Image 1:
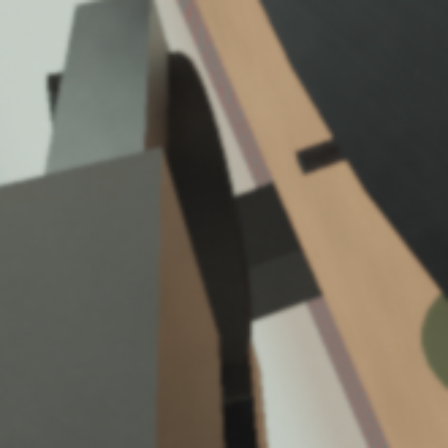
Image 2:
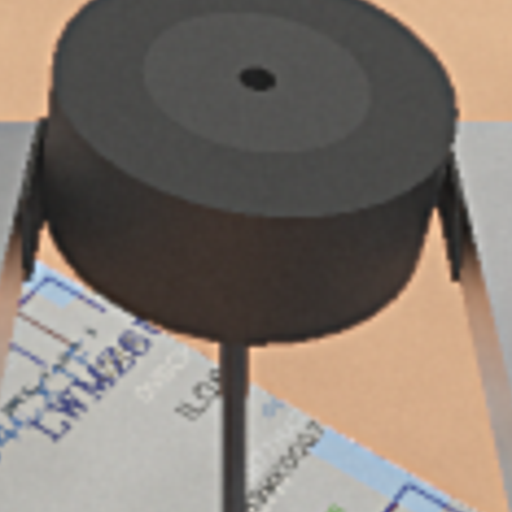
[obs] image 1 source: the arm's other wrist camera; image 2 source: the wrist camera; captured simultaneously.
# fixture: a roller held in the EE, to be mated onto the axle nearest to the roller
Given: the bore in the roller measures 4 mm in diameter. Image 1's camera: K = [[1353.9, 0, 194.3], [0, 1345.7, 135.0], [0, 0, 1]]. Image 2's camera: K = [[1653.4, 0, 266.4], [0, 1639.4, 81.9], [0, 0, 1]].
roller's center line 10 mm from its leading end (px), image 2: [245, 142]
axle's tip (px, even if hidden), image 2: [233, 272]
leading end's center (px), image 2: [233, 209]
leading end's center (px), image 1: [213, 205]
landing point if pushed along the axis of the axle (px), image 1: [307, 171]
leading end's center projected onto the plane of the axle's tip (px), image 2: [233, 291]

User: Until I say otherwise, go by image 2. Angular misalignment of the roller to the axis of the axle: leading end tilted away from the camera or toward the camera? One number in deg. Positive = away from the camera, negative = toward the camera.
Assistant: -3

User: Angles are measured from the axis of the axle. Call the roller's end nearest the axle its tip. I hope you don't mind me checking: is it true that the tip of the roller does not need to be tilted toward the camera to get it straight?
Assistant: Yes
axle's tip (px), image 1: [300, 163]
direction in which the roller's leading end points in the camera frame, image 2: [-0.15, 0.79, 0.60]
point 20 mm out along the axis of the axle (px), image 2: [232, 151]

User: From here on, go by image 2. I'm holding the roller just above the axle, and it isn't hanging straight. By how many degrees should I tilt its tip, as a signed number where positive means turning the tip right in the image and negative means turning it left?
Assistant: 8°

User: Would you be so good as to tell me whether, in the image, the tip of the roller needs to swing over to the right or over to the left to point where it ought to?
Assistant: It needs to swing 8° over to the right.
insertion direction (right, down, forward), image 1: [0.93, -0.33, 0.13]

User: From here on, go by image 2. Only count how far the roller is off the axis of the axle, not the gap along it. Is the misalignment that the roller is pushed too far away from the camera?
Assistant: No

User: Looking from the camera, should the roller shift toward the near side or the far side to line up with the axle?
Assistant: Far side
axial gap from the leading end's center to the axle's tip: 14 mm
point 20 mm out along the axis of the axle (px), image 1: [164, 211]

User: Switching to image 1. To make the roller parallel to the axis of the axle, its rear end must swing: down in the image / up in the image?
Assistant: down

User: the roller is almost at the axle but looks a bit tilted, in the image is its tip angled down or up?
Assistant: its tip is angled down.

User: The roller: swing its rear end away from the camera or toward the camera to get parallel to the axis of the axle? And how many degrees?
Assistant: away, 1 degree
